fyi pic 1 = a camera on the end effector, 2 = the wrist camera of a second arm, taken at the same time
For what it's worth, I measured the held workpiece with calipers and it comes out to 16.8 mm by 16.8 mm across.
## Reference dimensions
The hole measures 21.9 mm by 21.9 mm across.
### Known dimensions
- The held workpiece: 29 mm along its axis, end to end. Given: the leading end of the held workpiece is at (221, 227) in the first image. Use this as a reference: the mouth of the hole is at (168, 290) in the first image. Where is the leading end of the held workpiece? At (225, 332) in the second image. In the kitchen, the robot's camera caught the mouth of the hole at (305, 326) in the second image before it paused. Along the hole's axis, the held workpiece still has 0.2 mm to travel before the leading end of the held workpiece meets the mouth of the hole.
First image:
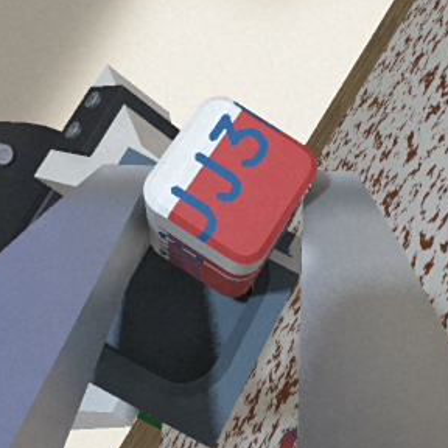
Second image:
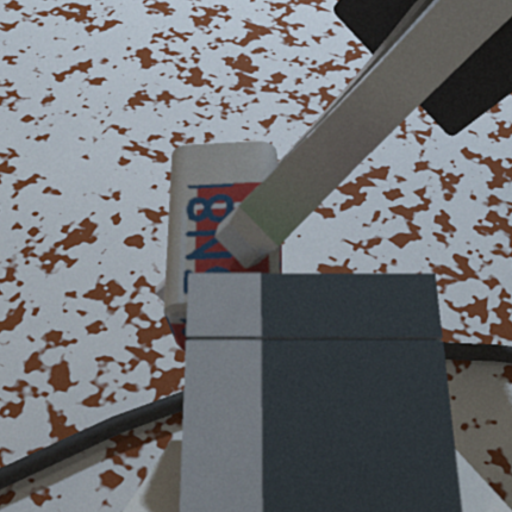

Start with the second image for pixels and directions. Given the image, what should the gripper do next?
Turn the held workpiece 5 deg counterclockwise, as seen from its back end. Shift the held workpiece 11.7 mm right and 2.2 mm towards the camera. Then slide it straight in.

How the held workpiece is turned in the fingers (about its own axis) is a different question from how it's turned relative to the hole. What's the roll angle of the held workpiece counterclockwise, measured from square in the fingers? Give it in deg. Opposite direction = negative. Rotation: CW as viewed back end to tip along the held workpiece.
-30
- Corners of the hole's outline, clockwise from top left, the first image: (140, 190), (269, 258), (198, 397), (61, 323)
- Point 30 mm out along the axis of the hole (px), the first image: (165, 251)
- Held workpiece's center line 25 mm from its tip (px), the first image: (230, 184)
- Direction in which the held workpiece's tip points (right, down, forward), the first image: [-0.13, 0.35, 0.93]
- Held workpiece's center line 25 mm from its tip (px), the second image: (227, 192)
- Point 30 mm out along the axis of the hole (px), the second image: (299, 159)
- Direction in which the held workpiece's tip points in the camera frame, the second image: [0.00, 0.89, -0.46]
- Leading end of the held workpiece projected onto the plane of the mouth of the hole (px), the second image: (225, 333)
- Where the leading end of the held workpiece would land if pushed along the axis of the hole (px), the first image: (221, 227)
